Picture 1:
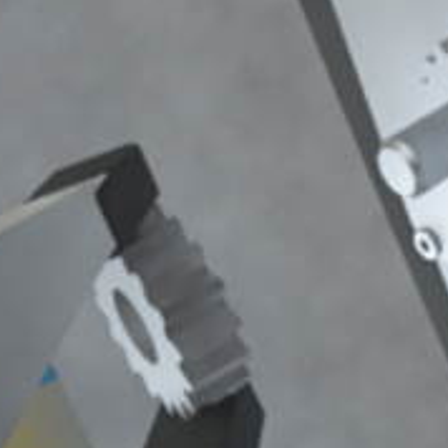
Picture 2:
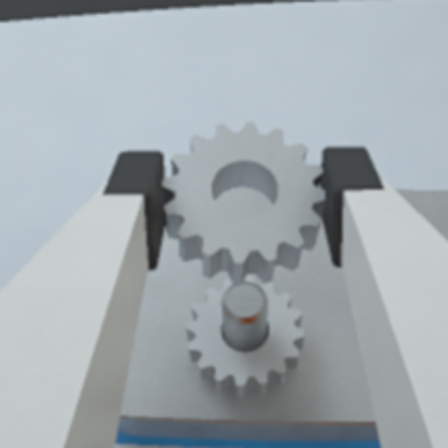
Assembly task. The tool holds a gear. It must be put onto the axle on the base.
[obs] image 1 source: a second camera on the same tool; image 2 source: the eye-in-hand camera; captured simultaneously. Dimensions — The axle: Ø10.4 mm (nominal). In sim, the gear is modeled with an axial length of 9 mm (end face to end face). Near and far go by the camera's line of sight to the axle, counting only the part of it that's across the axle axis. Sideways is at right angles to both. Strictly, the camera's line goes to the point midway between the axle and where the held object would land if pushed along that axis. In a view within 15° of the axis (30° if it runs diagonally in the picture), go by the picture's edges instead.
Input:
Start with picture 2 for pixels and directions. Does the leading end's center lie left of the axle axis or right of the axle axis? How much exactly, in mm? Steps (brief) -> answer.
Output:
Leading end at (242, 214), axle at (244, 300)
Gap along the axis ≈ 37.7 mm
Pushed straight on, it lands at (244, 296)
Its miss has a component of 0.1 px left
Scale that way ≈ 4.56 px/mm
Offset = 0.1 / 4.56 = 0.0 mm
So: 0.0 mm
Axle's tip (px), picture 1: (396, 172)
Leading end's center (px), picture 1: (191, 295)
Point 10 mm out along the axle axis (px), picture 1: (346, 202)
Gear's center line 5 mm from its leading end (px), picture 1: (161, 312)
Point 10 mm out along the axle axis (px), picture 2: (244, 282)
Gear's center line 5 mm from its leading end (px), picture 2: (243, 201)
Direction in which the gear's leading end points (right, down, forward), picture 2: [0.00, 0.54, 0.84]
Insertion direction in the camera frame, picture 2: [0.05, 0.53, 0.85]
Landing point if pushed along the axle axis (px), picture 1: (392, 171)
